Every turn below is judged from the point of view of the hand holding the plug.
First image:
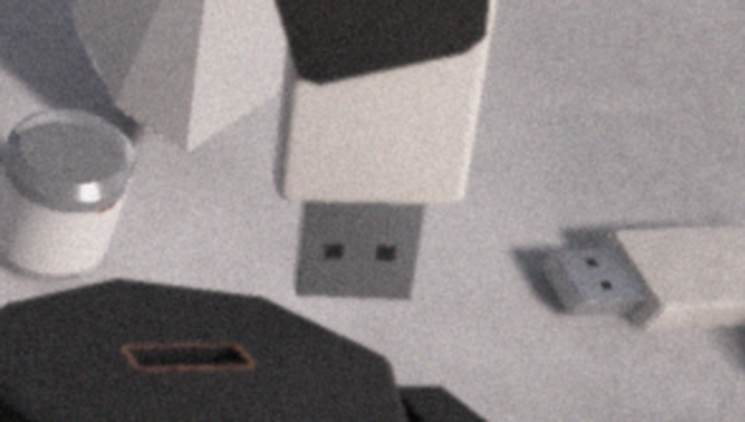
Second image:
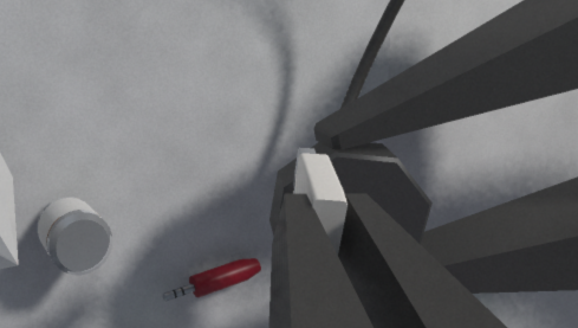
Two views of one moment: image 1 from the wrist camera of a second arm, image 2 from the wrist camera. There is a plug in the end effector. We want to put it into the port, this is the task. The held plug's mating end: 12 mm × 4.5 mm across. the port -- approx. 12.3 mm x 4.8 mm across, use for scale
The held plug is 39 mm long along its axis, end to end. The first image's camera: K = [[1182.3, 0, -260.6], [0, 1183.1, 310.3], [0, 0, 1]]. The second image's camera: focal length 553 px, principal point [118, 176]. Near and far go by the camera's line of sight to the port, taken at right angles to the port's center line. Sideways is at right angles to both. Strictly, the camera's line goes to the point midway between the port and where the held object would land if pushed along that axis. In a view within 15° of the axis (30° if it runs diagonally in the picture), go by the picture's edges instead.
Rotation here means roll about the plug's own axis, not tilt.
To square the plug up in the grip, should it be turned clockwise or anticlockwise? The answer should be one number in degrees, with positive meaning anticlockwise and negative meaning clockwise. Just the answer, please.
0
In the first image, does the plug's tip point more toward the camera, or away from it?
Away
